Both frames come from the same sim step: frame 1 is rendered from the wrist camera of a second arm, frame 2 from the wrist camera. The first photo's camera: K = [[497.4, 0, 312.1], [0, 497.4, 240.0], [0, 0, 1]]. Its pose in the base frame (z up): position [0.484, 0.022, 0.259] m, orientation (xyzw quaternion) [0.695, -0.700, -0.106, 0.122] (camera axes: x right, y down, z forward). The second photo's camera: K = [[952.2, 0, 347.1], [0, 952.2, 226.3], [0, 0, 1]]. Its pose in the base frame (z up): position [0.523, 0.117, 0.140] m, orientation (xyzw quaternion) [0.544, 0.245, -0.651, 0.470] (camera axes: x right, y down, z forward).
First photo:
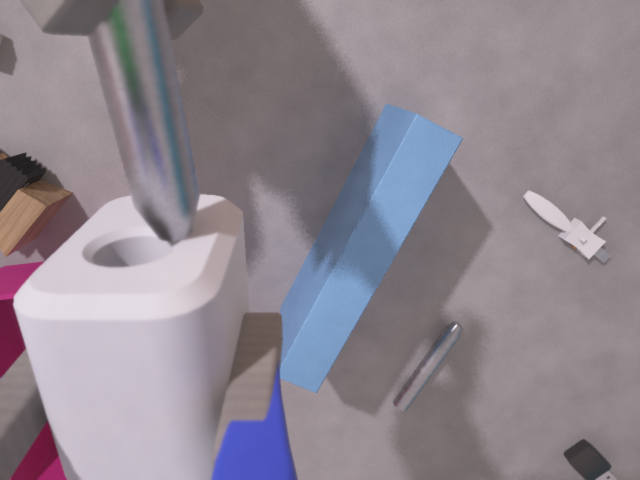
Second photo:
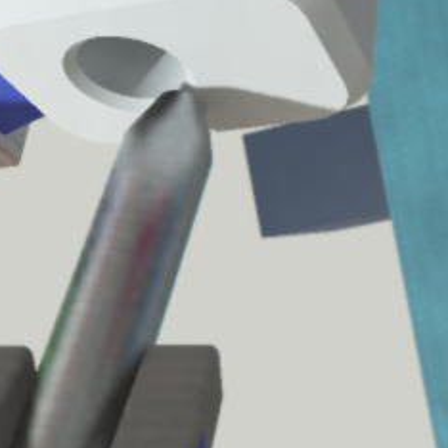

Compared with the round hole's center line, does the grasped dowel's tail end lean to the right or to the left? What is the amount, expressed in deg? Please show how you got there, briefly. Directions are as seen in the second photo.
Tip at (183, 105)
30 mm back along its center line: (97, 360)
If it were straight, that would be at (135, 366)
The difference has a component of 39.1 px to the left
At about 10.64 px/mm, that's 39.1 / 10.64 = 3.7 mm
Its tail end leans asin(3.7 / 30) = 7° that way, so its tip points to the right
=> Left, 7°
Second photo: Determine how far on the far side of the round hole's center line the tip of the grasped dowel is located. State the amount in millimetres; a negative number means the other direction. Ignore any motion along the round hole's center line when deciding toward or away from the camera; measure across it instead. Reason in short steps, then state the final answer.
The second photo: tip at (183, 105), round hole at (129, 77)
The first photo: tip at (174, 232), round hole at (132, 245)
Let g be the gap along the axis, d the offset away from the second photo's camera, and s the offset to the right in the second photo
s ≈ 6.2 mm
In the second photo it looks 1.6 mm out along the axis: 0.84 g + 0.54 d - 0.02 s = 1.6
In the first photo it looks 1.0 mm out along the axis: 0.91 g - 0.34 d + 0.22 s = 1.0
Solving: g = 0.5 mm, d = 2.4 mm
=> 2.4
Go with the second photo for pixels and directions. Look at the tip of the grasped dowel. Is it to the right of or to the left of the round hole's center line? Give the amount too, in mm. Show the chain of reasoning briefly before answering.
Tip at (183, 105), round hole at (129, 77)
Gap along the axis ≈ 0.5 mm
Pushed straight in, it lands at (184, 101)
Its miss has a component of 58.3 px to the right
Scale that way ≈ 9.45 px/mm
Offset = 58.3 / 9.45 = 6.2 mm
=> Right, 6.2 mm
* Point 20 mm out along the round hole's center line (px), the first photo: (109, 110)
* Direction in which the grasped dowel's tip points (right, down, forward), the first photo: [0.05, 0.85, 0.53]
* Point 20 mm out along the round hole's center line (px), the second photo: (93, 246)
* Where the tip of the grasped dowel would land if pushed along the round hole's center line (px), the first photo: (175, 235)
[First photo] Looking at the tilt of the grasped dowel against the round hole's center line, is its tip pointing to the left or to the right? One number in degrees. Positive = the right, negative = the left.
5
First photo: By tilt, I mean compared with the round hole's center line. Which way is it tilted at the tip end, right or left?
right
